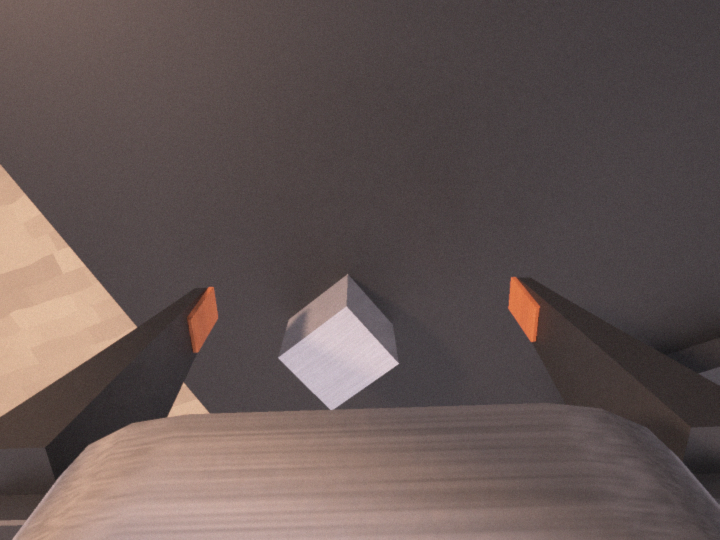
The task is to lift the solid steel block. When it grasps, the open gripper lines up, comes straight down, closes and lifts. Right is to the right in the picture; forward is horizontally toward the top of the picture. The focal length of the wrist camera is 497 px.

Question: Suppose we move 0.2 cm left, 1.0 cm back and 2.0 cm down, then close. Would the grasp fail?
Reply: Yes.

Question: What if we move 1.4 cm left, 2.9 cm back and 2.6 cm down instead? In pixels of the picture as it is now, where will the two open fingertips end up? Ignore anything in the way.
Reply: (206, 340) and (448, 333)

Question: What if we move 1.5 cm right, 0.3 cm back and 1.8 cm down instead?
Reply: (270, 290) and (535, 282)
